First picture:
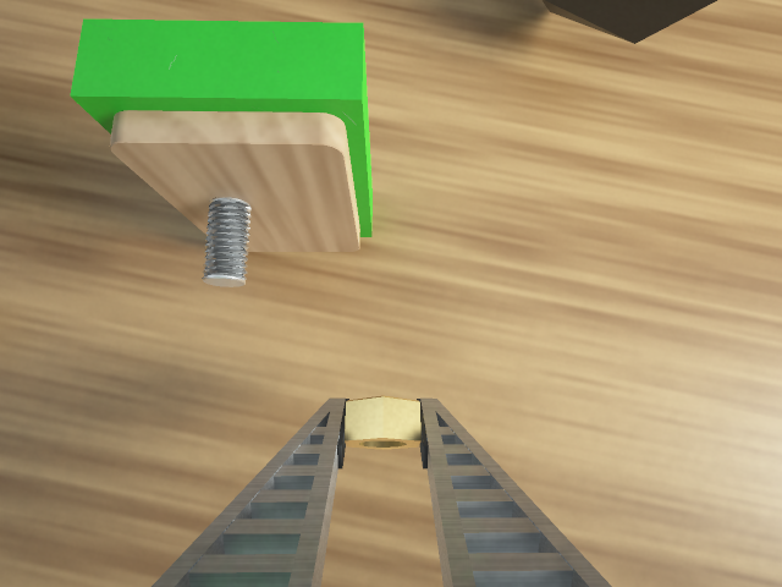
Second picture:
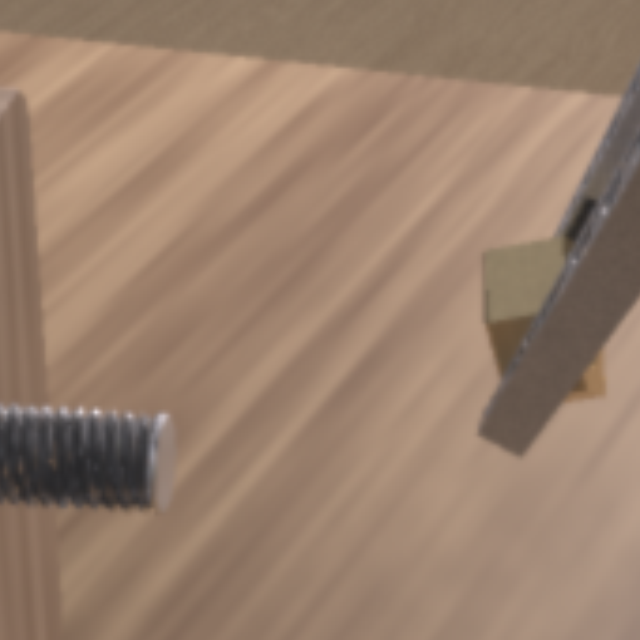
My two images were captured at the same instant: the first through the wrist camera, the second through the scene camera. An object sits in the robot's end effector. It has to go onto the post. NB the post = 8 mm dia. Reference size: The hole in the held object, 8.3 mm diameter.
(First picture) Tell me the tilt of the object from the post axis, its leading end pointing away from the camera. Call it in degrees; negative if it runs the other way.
14
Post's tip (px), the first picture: (224, 282)
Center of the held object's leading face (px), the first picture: (383, 404)
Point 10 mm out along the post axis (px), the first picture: (219, 336)
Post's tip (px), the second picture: (165, 464)
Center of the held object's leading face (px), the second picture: (504, 330)
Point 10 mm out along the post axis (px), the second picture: (295, 472)
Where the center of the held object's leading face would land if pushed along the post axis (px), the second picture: (241, 318)
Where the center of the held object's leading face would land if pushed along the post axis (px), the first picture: (383, 285)
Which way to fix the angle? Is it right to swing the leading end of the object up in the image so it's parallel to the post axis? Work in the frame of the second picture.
Yes
